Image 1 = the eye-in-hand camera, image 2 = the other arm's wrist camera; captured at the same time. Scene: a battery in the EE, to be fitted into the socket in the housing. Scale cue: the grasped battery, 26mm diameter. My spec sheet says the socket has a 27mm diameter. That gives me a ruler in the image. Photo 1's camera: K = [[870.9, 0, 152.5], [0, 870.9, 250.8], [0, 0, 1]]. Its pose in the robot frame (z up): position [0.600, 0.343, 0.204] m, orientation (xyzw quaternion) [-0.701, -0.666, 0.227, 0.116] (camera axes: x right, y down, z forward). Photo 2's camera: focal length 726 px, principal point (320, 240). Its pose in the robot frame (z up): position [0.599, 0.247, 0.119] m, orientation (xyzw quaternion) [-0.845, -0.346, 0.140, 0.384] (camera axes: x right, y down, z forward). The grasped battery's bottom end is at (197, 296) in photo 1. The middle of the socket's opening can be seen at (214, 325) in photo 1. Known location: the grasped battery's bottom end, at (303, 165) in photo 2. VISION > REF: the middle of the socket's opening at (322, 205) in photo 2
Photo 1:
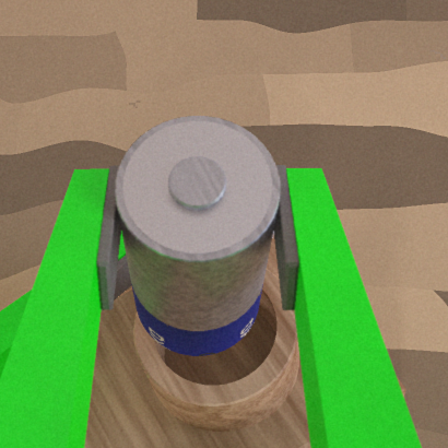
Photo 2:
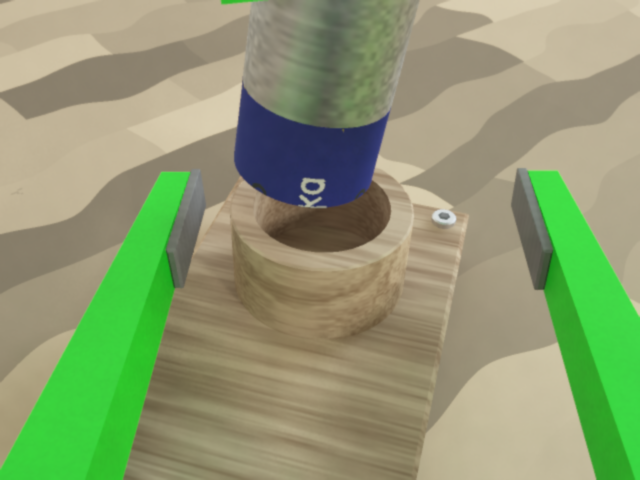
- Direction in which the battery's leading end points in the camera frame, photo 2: [-0.17, 0.75, 0.64]
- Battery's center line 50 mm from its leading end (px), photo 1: (197, 184)
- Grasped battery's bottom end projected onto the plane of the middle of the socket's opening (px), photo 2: (302, 204)
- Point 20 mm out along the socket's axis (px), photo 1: (203, 286)
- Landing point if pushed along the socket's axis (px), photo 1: (202, 314)
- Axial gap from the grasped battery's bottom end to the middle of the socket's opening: 9.4 mm
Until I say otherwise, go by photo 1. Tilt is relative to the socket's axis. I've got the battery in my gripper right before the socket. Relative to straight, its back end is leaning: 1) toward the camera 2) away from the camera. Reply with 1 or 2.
1
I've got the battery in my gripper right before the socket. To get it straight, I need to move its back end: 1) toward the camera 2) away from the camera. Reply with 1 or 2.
2
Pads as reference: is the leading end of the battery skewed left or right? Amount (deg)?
0°
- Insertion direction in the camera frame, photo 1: [0.16, 0.47, 0.87]
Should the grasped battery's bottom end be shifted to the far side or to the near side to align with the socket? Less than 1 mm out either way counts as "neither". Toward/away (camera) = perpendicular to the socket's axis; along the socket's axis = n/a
Near side
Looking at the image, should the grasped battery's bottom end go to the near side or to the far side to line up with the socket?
Near side
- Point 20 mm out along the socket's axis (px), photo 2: (325, 117)
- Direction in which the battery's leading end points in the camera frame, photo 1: [0.05, 0.40, 0.92]
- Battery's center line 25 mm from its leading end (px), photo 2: (326, 41)
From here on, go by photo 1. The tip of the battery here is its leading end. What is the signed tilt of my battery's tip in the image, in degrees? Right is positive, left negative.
-6°
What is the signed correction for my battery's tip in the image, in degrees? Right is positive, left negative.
6°
